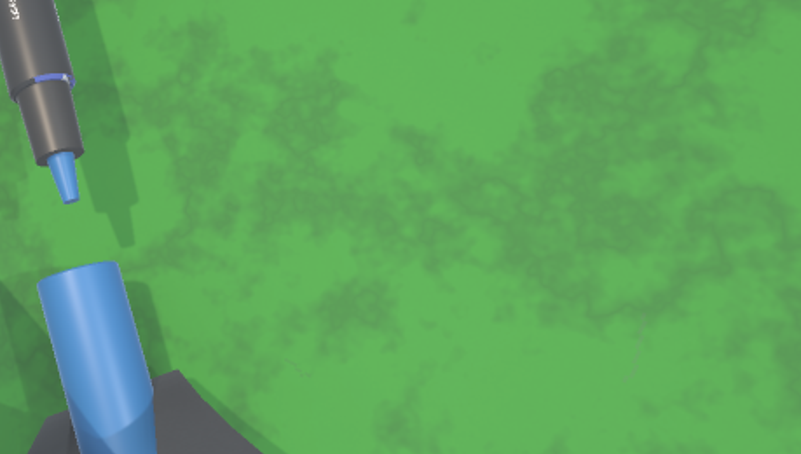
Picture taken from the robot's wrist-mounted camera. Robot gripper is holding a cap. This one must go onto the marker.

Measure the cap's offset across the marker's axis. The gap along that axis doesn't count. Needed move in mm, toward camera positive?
9.3 mm
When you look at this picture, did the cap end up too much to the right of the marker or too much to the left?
left
